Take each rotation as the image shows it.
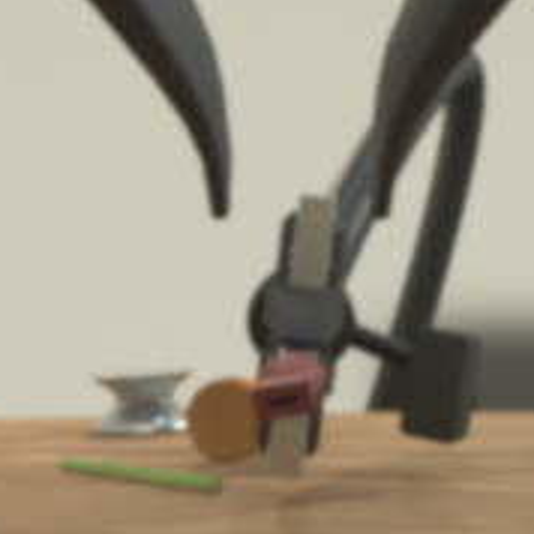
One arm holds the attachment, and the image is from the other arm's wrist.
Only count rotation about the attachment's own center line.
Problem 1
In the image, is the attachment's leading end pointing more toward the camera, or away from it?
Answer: Toward
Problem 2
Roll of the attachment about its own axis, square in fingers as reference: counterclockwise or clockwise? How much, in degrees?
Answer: Counterclockwise, 17°
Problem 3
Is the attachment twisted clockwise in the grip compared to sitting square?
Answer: No
